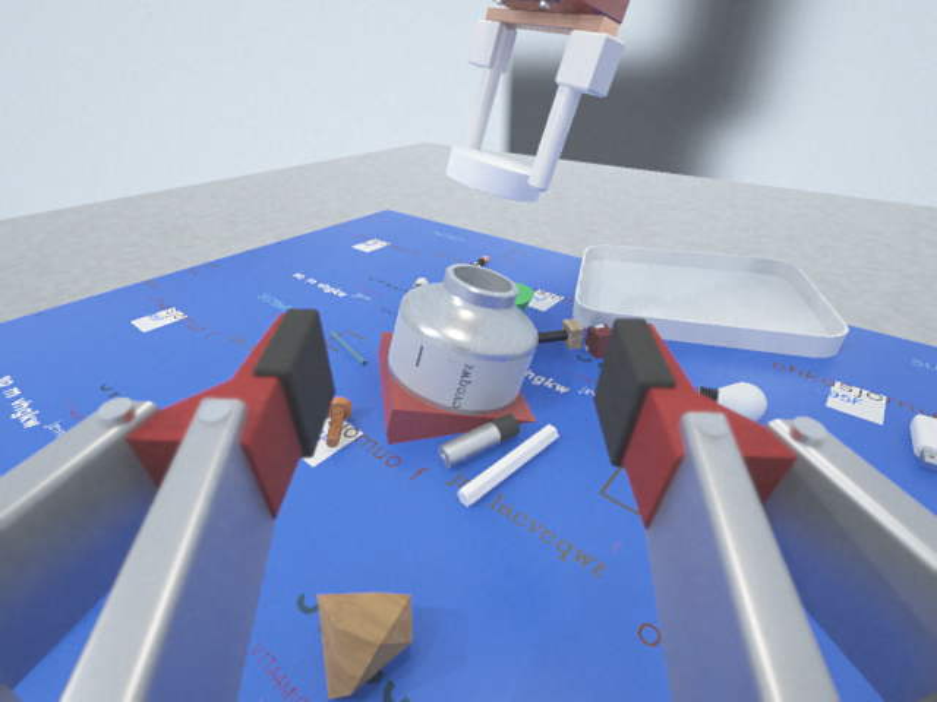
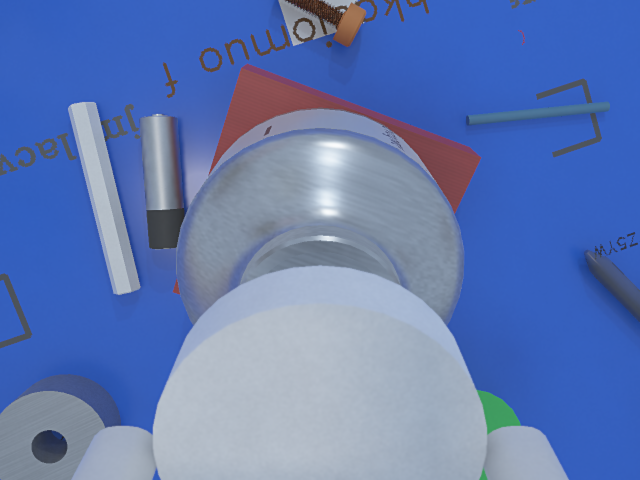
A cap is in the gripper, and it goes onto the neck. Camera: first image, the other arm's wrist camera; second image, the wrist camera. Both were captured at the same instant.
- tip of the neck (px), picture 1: x=483, y=278
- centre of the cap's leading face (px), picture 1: x=492, y=186
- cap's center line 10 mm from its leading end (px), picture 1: x=497, y=168
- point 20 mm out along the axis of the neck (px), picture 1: x=492, y=248
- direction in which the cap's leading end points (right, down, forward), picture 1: [-0.27, 0.84, 0.47]
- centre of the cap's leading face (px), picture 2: x=319, y=399
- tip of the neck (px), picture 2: x=320, y=316
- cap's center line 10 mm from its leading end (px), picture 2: x=319, y=436
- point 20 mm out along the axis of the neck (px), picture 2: x=320, y=356
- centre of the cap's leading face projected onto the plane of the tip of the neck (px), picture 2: x=319, y=272
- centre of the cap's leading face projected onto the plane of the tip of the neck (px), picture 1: x=465, y=278

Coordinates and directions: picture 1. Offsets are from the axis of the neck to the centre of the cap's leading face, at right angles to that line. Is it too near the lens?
Yes
